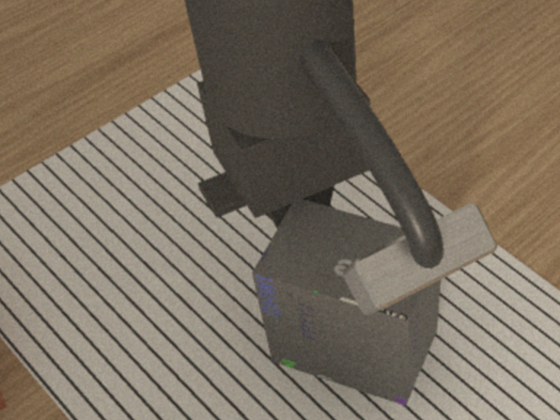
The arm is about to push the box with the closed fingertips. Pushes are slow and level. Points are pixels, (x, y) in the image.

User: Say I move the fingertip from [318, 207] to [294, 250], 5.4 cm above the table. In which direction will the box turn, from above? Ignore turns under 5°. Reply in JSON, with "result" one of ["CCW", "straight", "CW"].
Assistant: {"result": "CCW"}
